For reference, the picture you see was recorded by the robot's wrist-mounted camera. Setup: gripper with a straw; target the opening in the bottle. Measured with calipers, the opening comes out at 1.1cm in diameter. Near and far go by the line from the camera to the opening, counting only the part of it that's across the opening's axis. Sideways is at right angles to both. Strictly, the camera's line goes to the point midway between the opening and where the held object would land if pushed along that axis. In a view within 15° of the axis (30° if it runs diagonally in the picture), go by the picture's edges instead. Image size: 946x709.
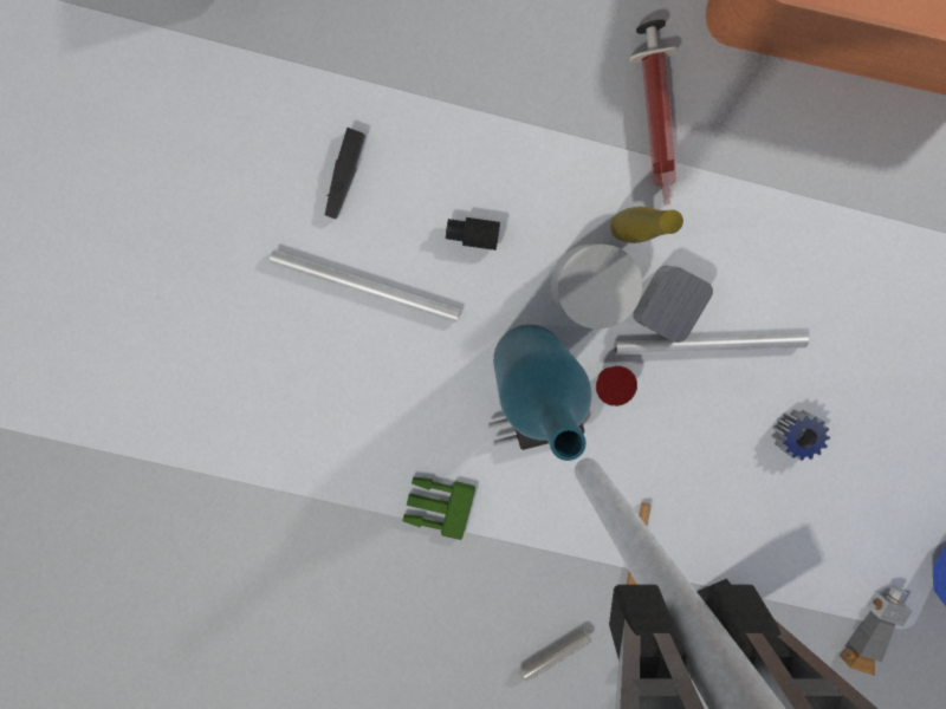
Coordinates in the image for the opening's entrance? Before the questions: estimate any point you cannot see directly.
(568, 443)

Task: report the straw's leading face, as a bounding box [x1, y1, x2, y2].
[574, 458, 600, 483]

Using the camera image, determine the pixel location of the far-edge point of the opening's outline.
(574, 455)

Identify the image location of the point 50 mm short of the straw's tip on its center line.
(628, 531)

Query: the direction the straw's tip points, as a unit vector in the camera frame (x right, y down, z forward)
[0.00, -0.09, 1.00]

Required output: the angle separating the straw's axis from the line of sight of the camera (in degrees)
20 deg

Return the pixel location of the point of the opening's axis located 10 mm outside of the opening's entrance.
(572, 453)

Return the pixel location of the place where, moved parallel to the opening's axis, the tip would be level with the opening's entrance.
(573, 442)

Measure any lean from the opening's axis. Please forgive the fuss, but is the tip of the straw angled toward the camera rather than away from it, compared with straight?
No

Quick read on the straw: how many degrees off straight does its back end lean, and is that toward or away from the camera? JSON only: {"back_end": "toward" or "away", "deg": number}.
{"back_end": "toward", "deg": 6}

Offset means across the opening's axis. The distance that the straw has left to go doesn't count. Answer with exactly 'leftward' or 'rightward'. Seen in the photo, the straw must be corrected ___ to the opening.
leftward

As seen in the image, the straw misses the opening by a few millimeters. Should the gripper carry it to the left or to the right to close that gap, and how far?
To the left, 2.1 mm

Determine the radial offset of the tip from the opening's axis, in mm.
2.2 mm
